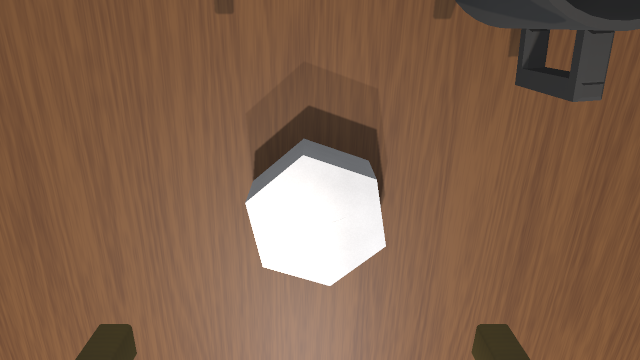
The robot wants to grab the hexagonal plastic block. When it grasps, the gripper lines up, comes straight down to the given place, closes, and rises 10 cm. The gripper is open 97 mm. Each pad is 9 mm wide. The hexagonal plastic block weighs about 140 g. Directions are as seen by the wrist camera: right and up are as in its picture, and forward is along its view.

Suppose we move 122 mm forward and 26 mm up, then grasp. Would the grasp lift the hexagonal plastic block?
Yes.

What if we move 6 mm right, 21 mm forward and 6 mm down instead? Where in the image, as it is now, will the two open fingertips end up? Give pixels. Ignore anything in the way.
(182, 332) and (467, 331)

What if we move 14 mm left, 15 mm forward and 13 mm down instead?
(114, 359) and (414, 358)
